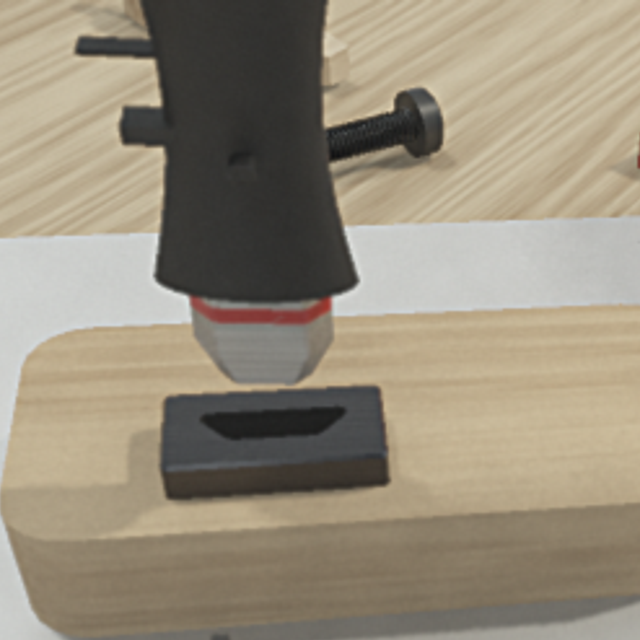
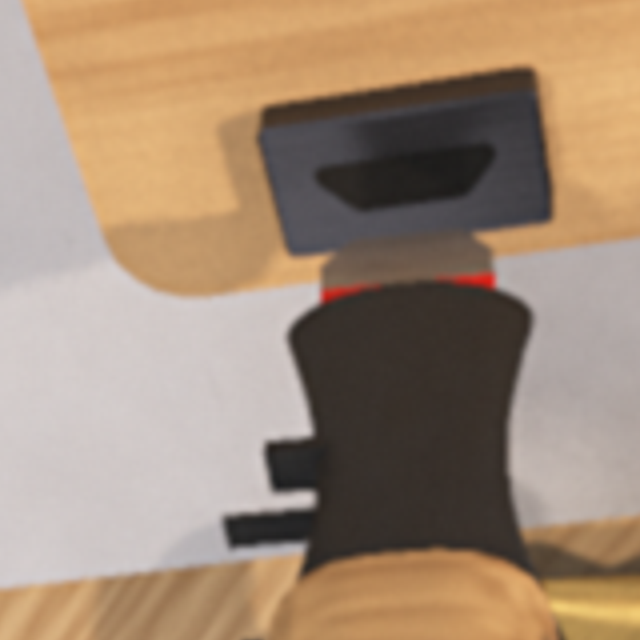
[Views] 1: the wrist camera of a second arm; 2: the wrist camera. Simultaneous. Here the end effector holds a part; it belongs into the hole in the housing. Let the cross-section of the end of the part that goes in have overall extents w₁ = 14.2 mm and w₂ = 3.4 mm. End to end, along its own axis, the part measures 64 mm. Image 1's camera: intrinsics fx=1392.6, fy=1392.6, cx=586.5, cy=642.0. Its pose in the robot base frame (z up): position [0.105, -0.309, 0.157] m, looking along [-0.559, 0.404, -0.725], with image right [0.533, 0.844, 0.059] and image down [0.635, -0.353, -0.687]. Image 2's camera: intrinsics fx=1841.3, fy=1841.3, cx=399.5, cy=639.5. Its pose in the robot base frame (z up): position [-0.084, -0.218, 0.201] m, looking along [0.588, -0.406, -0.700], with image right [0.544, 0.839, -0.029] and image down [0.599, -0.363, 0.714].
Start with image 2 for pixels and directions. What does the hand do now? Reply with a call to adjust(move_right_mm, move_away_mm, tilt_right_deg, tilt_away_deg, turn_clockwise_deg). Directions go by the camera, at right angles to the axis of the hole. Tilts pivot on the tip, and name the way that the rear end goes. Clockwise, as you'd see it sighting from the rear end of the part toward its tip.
adjust(-0.3, -1.8, -2, 0, -4)
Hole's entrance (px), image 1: [273, 423]
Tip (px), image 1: [266, 378]
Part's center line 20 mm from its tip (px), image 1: [251, 204]
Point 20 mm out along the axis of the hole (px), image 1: [252, 261]
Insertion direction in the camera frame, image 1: [-0.06, 0.69, 0.72]
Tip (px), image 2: [408, 245]
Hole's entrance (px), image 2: [407, 180]
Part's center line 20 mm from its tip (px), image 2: [410, 391]
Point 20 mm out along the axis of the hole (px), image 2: [400, 317]
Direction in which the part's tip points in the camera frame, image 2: [-0.01, -0.71, 0.70]
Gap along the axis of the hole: 7.3 mm
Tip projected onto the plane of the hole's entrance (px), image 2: [410, 198]
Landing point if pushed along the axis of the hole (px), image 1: [273, 433]
